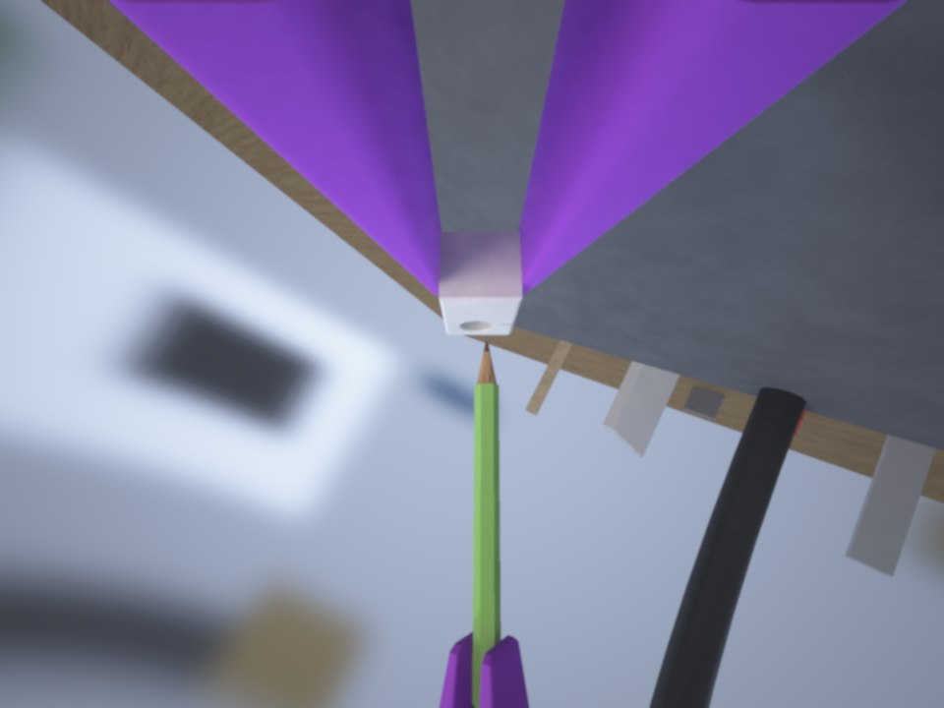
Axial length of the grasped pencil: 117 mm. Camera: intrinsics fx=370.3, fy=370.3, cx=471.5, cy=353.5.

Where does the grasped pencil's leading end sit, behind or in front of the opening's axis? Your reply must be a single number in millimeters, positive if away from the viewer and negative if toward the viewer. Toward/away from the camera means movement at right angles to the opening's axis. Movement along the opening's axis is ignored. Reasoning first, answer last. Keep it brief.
Leading end at (486, 341), opening at (475, 326)
Gap along the axis ≈ 5.9 mm
Pushed straight in, it lands at (486, 325)
Its miss has a component of 1.4 px toward the viewer
Scale that way ≈ 0.91 px/mm
Offset = 1.4 / 0.91 = 1.5 mm
=> -1.5
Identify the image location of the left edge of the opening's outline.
(460, 326)
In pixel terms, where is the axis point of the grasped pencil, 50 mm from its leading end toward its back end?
(486, 494)
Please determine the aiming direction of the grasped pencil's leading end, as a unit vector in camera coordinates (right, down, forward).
[0.01, -0.97, 0.23]
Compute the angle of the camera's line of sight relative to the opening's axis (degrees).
71°
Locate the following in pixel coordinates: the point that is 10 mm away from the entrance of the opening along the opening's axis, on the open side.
(475, 354)
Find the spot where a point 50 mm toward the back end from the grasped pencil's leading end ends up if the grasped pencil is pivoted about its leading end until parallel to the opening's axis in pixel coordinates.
(488, 495)
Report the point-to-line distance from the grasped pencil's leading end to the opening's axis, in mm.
4.1 mm
